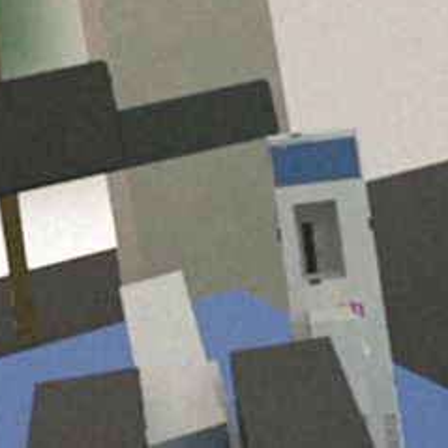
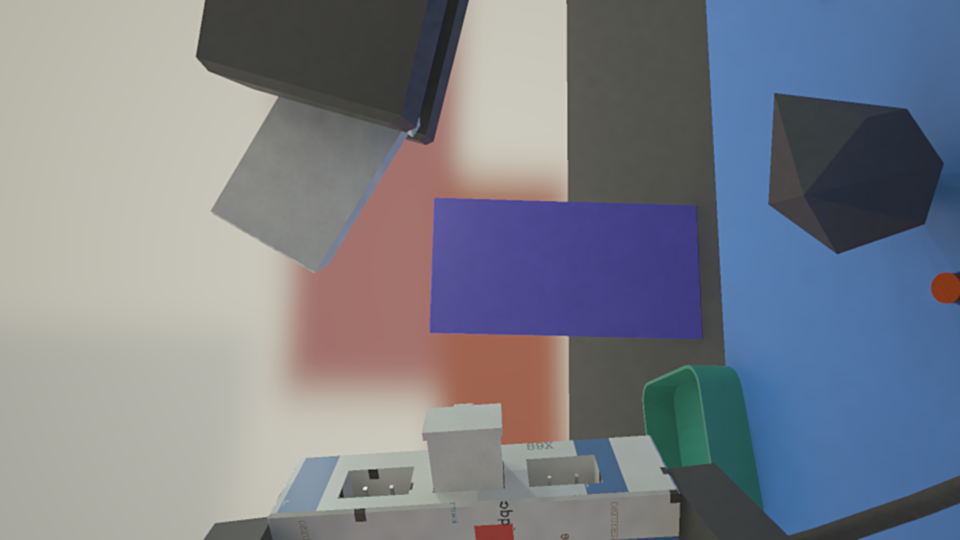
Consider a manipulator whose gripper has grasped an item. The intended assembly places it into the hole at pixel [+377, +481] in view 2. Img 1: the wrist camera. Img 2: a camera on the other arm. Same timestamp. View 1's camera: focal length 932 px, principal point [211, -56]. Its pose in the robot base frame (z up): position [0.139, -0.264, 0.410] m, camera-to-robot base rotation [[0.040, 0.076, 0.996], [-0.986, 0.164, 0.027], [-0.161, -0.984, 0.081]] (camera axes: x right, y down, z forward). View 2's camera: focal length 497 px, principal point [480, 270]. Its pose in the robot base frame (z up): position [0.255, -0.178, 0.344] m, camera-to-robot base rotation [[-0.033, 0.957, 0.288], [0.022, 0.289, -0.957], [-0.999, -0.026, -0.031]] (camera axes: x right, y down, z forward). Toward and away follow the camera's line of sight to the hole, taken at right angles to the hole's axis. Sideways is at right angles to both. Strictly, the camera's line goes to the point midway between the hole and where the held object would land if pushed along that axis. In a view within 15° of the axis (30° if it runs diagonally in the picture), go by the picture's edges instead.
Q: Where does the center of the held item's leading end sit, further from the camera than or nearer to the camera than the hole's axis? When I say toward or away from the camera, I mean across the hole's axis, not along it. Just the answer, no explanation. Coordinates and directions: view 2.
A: Nearer

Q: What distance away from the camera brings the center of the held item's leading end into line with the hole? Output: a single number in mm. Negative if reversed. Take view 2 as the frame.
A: 24

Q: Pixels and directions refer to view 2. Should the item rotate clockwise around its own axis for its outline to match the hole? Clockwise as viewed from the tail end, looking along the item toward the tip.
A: Yes

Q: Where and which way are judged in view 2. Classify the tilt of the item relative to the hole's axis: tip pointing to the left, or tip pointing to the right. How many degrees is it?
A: 39.3° left

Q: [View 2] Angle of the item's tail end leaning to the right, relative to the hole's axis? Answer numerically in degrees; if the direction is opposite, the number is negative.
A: 39.3

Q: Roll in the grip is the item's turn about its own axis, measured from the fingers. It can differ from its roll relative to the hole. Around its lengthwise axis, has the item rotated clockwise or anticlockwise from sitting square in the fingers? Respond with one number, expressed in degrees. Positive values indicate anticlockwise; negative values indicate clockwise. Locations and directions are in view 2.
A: 3.5
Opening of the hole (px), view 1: [319, 240]
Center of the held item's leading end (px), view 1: [159, 316]
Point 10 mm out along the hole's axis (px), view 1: [322, 246]
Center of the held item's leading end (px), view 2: [272, 241]
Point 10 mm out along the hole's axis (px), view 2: [370, 443]
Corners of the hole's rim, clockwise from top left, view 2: [348, 470], [414, 466], [408, 494], [337, 498]
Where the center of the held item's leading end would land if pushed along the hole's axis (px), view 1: [193, 256]
